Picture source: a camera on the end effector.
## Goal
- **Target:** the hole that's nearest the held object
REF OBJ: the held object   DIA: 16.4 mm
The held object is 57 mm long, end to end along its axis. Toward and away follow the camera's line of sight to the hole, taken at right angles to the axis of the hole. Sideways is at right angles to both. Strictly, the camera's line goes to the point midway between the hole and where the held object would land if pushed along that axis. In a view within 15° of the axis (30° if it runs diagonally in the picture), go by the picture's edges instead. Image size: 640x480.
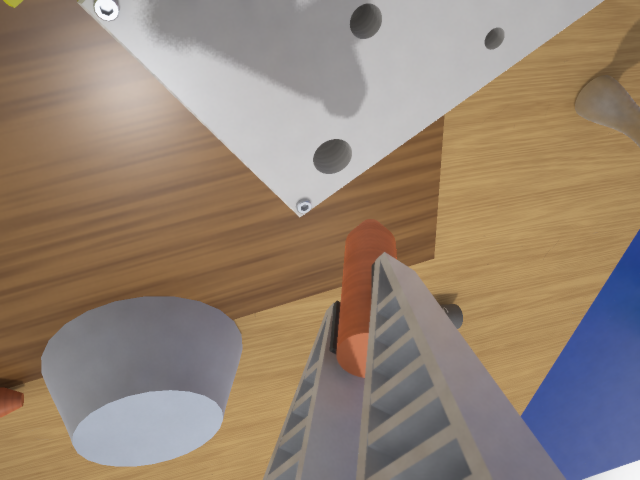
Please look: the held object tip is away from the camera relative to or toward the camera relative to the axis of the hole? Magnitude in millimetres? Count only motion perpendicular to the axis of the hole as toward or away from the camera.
0 mm
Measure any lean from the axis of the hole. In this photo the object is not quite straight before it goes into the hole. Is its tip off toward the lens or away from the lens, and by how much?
Away from the lens, 16°
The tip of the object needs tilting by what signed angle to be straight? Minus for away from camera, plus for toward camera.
+16°
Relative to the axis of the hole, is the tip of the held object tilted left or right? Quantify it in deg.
Right, 16°
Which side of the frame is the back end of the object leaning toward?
Left
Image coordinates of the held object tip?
(370, 228)
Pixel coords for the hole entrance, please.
(332, 157)
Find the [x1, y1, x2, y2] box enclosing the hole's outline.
[313, 139, 352, 173]
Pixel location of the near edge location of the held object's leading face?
(366, 219)
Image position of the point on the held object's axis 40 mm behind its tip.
(369, 308)
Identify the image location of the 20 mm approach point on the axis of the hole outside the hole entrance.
(348, 185)
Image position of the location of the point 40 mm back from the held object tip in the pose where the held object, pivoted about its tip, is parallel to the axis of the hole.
(419, 317)
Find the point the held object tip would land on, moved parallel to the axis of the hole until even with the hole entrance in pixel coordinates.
(331, 156)
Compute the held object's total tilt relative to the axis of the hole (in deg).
23°
